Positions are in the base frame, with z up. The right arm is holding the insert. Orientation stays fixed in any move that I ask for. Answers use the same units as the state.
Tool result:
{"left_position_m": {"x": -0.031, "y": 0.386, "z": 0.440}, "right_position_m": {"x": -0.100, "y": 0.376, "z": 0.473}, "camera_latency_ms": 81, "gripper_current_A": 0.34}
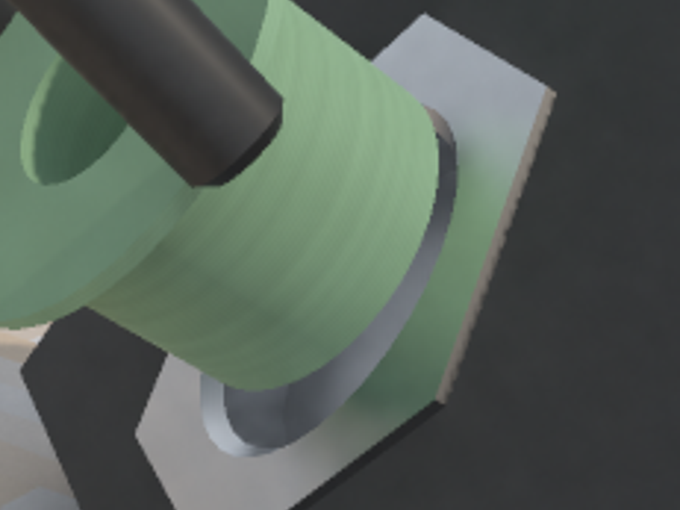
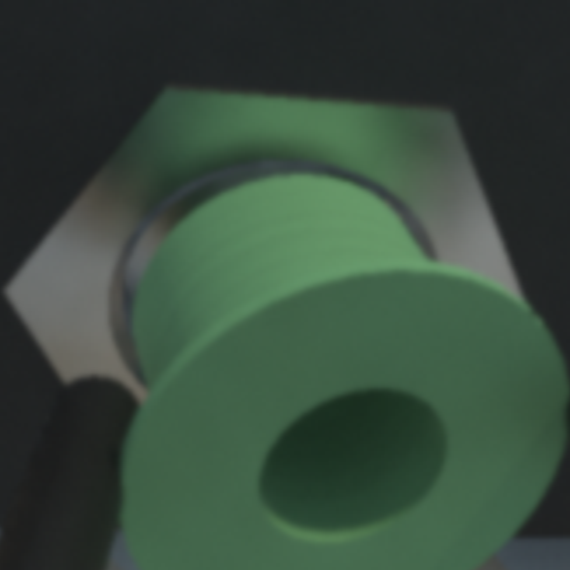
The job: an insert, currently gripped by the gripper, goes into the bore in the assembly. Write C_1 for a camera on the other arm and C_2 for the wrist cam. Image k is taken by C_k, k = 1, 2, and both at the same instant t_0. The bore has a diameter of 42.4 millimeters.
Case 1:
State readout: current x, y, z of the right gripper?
{"x": -0.100, "y": 0.376, "z": 0.473}
